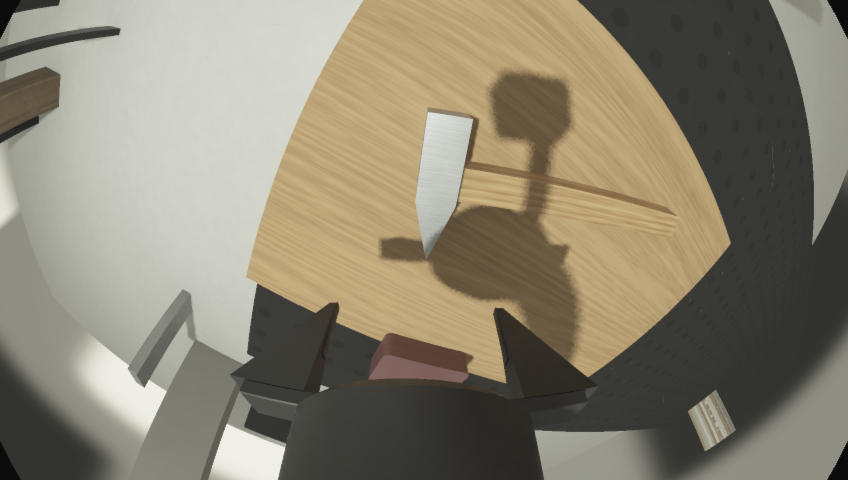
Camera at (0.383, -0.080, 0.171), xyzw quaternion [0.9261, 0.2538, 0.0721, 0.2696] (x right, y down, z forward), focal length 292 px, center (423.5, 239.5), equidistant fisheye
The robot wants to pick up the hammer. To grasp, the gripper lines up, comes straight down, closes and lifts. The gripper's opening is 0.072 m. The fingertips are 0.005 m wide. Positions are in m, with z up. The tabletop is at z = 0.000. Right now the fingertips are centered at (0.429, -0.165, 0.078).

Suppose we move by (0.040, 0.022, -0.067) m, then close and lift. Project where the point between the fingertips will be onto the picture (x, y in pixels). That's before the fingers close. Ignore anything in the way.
(489, 235)

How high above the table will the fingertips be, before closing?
0.011 m

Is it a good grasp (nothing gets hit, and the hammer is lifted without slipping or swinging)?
No
